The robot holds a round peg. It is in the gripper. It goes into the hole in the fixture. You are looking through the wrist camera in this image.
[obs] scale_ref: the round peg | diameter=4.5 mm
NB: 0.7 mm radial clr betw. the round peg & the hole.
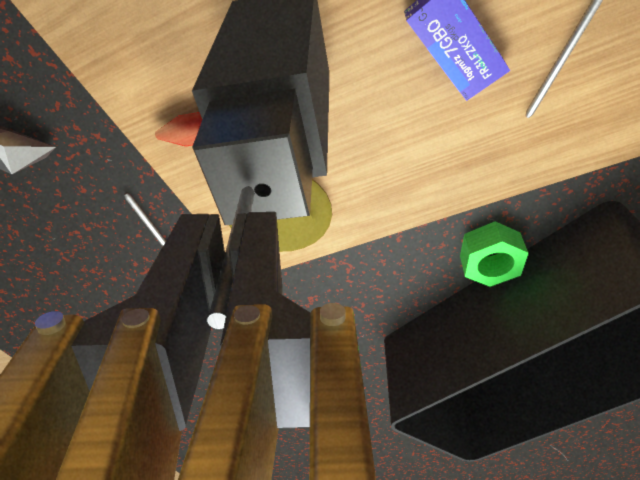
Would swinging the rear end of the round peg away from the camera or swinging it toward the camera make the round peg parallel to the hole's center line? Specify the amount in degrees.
Away, 11.8°
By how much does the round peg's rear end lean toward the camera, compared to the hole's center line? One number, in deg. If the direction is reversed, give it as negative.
11.8
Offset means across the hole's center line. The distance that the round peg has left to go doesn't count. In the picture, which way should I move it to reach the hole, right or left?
right
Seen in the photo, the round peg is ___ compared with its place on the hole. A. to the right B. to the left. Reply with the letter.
B
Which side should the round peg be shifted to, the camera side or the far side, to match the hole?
The far side, 1 mm.
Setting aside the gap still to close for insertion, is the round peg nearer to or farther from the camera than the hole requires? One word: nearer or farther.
nearer
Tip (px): (248, 189)
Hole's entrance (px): (262, 190)
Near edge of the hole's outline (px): (264, 183)
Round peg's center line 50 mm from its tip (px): (227, 279)
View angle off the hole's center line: 38.4°
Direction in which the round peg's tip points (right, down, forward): [-0.02, -0.54, 0.84]
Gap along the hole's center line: 2 mm
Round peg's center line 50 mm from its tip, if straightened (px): (223, 308)
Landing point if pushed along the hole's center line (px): (249, 185)
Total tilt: 11.8°
